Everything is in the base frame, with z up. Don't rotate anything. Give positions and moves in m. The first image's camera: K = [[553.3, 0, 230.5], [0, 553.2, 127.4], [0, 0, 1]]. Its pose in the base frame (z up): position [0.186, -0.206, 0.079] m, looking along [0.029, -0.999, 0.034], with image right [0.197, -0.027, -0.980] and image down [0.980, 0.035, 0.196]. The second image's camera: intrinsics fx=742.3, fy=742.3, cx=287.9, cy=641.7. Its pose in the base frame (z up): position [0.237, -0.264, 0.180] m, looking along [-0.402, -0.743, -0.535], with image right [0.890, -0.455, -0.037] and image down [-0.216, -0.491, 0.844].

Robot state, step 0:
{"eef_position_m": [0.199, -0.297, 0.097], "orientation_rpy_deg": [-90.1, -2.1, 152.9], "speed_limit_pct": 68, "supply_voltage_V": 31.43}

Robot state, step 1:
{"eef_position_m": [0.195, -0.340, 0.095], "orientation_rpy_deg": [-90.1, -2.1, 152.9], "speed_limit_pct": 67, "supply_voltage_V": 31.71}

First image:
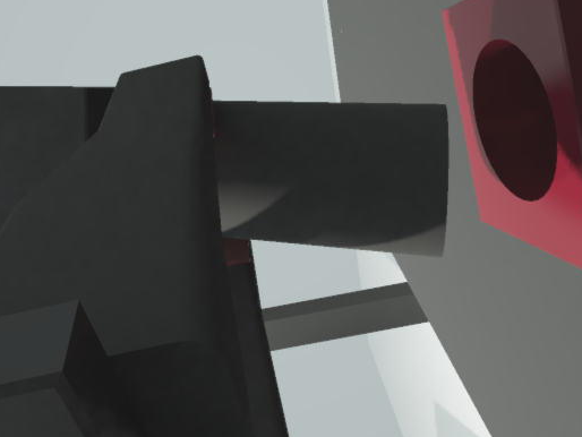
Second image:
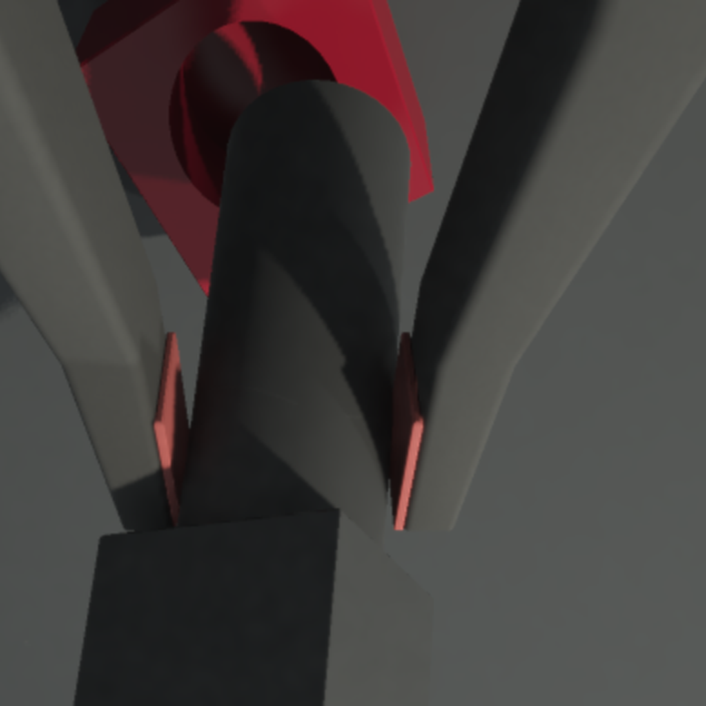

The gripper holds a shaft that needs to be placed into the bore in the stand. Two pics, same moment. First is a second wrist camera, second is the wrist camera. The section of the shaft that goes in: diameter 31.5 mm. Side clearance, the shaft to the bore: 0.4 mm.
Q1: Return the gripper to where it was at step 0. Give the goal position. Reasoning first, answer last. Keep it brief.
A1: Now at [0.195, -0.340, 0.095]
Move by [0.004, 0.043, 0.002]
x: 0.195 + 0.004 = 0.199
y: -0.340 + 0.043 = -0.297
z: 0.095 + 0.002 = 0.097
Answer: [0.199, -0.297, 0.097]
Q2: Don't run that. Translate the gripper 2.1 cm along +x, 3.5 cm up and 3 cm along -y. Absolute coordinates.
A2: [0.216, -0.370, 0.130]
